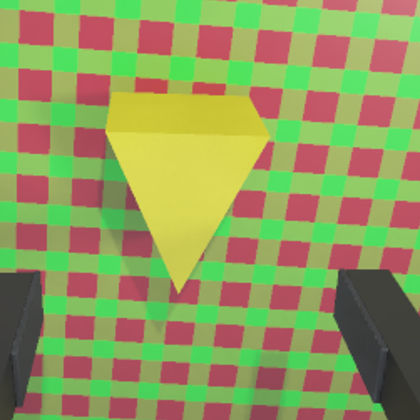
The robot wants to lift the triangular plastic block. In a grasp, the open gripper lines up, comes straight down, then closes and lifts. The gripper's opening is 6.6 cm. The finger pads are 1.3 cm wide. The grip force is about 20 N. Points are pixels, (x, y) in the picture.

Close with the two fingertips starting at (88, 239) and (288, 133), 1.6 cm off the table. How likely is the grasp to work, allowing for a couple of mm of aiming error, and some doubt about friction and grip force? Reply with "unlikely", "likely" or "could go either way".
likely
